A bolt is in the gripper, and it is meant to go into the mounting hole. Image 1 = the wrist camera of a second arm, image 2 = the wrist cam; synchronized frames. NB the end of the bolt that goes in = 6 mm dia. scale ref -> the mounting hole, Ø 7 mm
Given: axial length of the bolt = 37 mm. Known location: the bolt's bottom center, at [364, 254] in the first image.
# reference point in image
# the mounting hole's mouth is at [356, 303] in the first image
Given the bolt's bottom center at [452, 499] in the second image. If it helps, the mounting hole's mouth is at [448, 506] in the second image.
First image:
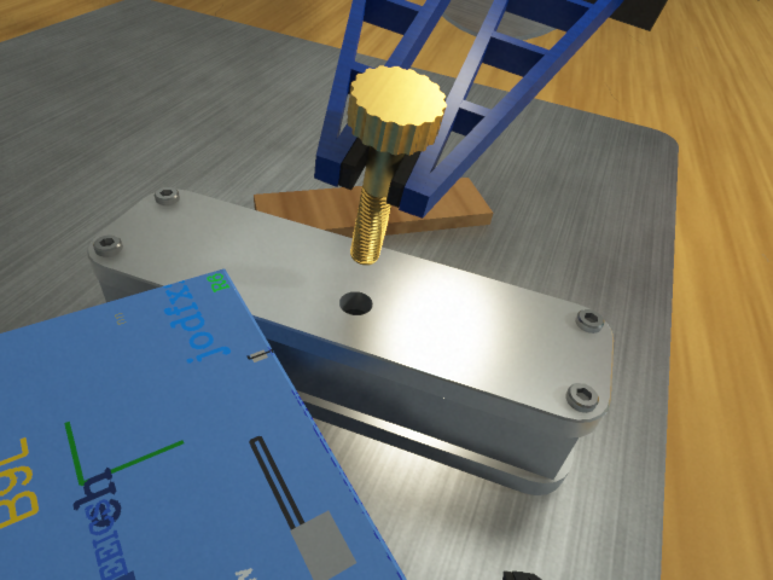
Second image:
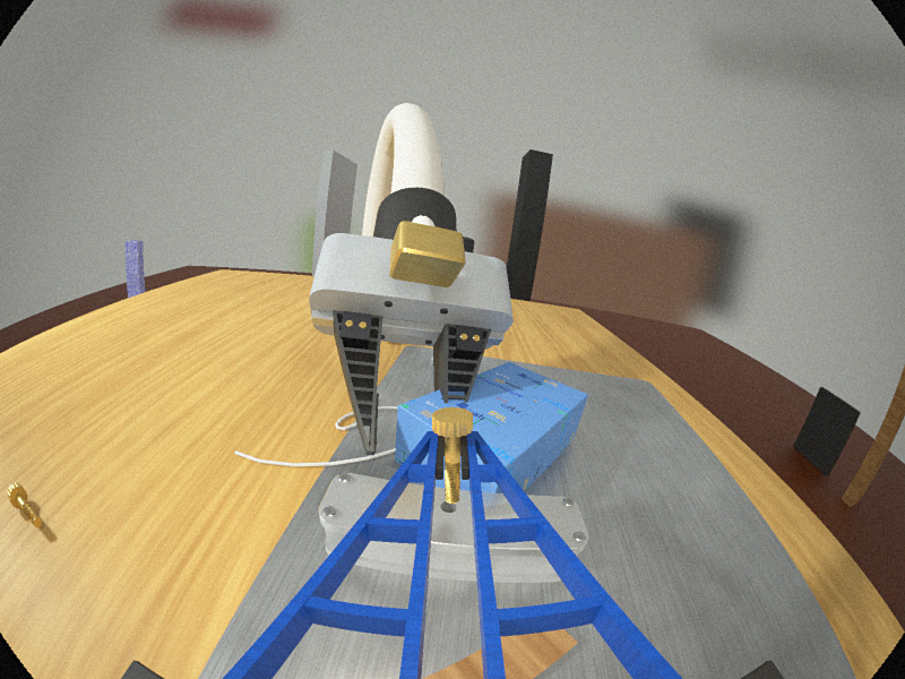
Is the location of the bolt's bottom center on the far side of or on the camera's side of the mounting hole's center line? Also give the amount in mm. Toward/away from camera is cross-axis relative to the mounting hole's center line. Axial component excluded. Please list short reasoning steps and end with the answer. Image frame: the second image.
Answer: The second image: bottom at [452, 499], mounting hole at [448, 506]
The first image: bottom at [364, 254], mounting hole at [356, 303]
Let g be the gap along the axis, d the offset away from the second image's camera, and s the offset to the right in the second image
s ≈ 0.9 mm
In the second image it looks 3.3 mm out along the axis: 0.68 g + 0.73 d = 3.3
In the first image it looks 9.9 mm out along the axis: 0.71 g - 0.65 d + 0.28 s = 9.9
Solving: g = 9.6 mm, d = -4.4 mm
Final answer: Camera's side, 4.4 mm
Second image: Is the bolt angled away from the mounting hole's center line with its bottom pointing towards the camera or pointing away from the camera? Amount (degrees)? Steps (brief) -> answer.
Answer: If it were straight, the bolt would be seen about 44° from end-on
It's seen about 52° from end-on
Its back end leans 52 - 44 = 8° away from the camera, so its bottom points towards the camera
Final answer: Towards, 8 degrees
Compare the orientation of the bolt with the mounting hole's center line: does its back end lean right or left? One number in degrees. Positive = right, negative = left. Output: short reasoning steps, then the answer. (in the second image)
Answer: Bottom at [452, 499]
30 mm back along its center line: [452, 433]
If it were straight, that would be at [463, 440]
The difference has a component of 12.4 px left
At about 2.85 px/mm, that's 12.4 / 2.85 = 4.4 mm
Its back end leans asin(4.4 / 30) = 8° that way, so its bottom points right
Final answer: -8
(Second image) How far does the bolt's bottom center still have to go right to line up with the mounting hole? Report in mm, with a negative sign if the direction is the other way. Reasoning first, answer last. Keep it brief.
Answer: Bottom at [452, 499], mounting hole at [448, 506]
Gap along the axis ≈ 9.6 mm
Pushed straight in, it lands at [449, 514]
Its miss has a component of 2.2 px right
Scale that way ≈ 2.41 px/mm
Offset = 2.2 / 2.41 = 0.9 mm
Final answer: -0.9
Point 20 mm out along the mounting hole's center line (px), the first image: [362, 225]
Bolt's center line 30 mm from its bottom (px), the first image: [390, 134]
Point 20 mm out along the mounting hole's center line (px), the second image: [455, 473]
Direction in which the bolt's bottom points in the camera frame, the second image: [0.00, 0.98, 0.18]
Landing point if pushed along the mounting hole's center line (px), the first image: [361, 289]
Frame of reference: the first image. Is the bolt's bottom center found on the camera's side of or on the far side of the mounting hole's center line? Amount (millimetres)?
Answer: Far side, 4.4 mm
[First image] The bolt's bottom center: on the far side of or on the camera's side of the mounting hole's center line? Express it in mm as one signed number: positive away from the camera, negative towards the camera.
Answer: 4.4
